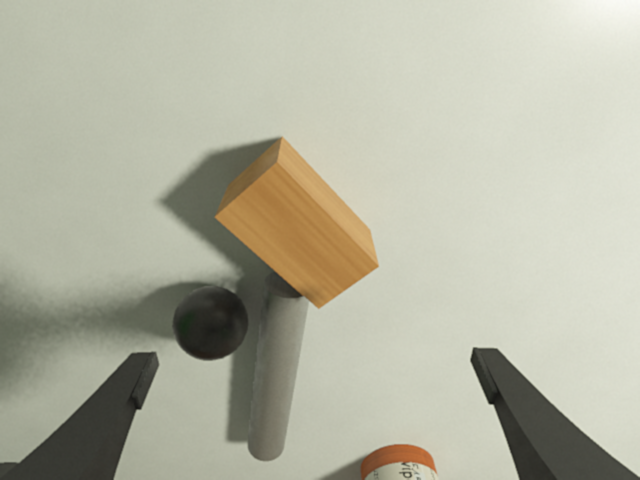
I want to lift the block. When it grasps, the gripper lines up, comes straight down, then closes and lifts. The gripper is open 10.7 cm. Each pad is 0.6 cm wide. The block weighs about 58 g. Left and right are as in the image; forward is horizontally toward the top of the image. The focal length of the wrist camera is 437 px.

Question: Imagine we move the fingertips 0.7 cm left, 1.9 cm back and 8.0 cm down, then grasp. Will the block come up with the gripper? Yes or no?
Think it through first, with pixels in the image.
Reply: Open fingertips: (197, 272) and (402, 270)
Their height above the table: 1.9 cm
Way in: clear.
The fingers overlap it by 1.8 cm from their tips.
They meet a corner or a slope.
That's too steep for friction to hold.
Answer: No
